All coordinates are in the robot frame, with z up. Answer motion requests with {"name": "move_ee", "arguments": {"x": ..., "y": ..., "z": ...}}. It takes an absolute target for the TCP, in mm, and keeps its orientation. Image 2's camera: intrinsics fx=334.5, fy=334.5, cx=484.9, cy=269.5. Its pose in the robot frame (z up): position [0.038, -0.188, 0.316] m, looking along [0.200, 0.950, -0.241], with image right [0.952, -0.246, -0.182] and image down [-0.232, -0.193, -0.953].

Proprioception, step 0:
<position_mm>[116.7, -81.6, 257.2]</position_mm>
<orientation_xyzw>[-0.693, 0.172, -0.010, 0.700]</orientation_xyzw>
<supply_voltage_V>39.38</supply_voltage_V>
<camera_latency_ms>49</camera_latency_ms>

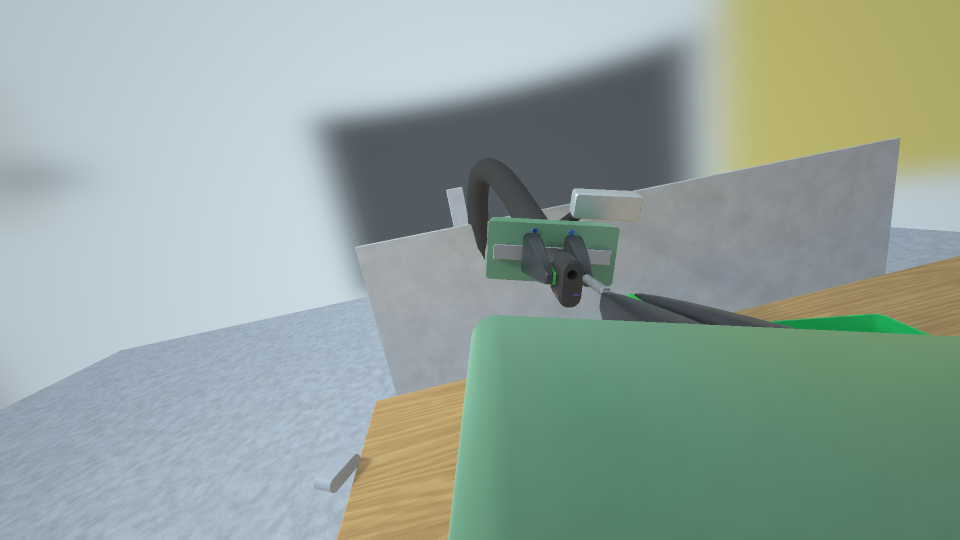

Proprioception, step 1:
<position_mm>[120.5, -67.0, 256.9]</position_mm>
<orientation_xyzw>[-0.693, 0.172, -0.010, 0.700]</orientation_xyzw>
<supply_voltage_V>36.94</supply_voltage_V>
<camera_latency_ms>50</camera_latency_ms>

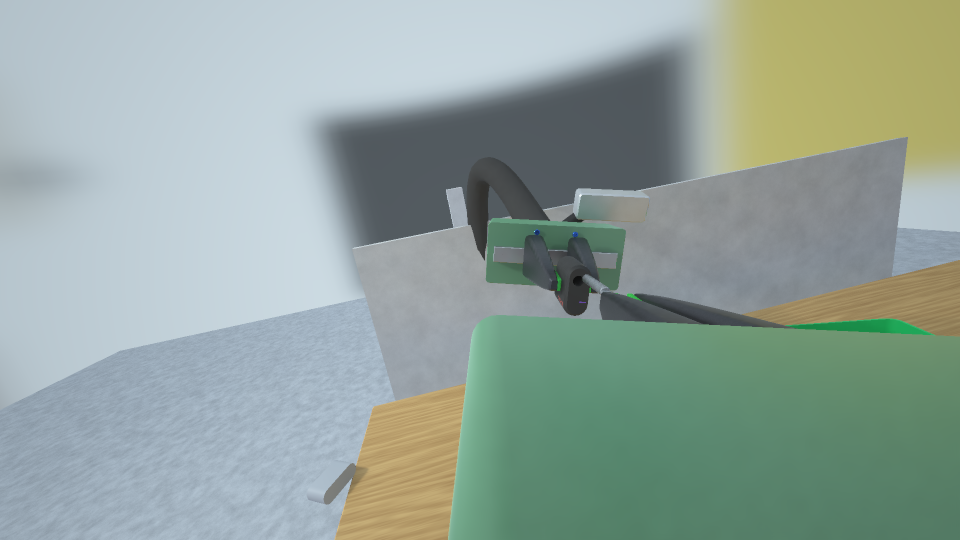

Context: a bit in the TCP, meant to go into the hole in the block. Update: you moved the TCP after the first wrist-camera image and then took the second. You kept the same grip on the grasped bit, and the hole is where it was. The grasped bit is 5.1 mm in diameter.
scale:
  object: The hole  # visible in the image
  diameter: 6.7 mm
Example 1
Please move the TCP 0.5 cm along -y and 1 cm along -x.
{"name": "move_ee", "arguments": {"x": 110.5, "y": -72.0, "z": 256.9}}
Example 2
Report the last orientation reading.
[-0.693, 0.172, -0.010, 0.700]
